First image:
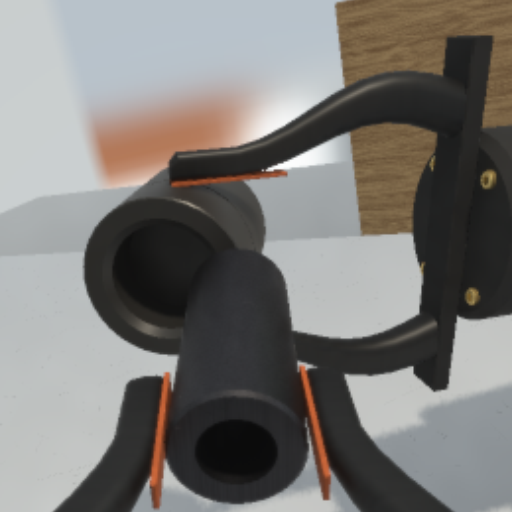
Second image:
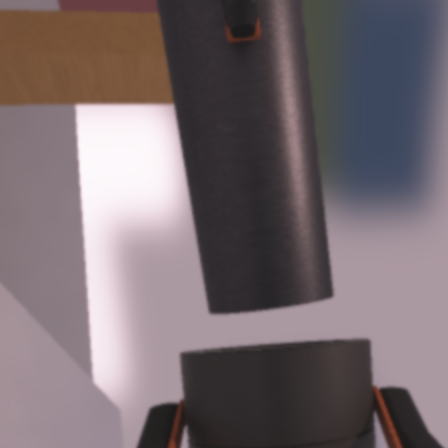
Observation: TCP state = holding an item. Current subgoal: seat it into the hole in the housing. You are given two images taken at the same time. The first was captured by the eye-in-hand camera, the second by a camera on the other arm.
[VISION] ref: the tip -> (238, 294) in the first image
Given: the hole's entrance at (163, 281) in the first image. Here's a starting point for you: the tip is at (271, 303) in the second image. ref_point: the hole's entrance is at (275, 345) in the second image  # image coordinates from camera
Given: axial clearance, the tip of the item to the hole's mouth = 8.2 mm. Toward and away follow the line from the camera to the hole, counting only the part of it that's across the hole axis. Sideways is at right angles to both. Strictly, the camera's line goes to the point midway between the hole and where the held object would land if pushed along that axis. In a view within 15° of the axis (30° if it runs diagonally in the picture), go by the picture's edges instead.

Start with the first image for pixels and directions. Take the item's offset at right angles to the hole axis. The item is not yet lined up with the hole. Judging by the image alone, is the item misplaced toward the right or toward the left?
Toward the right
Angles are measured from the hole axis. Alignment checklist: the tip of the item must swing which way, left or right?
right
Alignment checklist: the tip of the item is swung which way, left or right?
left
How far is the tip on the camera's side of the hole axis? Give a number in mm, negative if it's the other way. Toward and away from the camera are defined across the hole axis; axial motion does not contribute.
10
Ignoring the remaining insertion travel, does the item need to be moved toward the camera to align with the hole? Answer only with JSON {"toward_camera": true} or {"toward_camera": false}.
{"toward_camera": false}
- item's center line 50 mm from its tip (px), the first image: (236, 419)
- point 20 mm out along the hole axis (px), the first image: (142, 312)
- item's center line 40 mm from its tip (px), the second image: (238, 63)
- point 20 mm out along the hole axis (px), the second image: (268, 255)
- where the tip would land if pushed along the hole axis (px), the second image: (274, 348)
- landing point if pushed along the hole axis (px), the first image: (242, 282)
